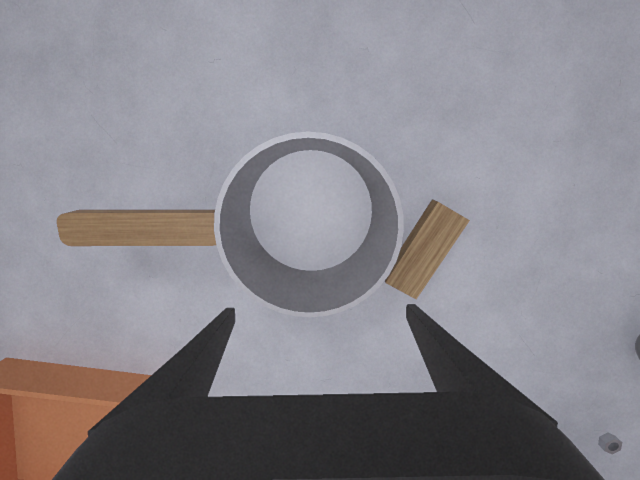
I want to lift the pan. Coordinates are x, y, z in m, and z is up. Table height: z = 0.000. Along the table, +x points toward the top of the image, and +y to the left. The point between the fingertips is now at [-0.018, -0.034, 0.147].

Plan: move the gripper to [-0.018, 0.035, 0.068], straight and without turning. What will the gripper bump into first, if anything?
Nothing
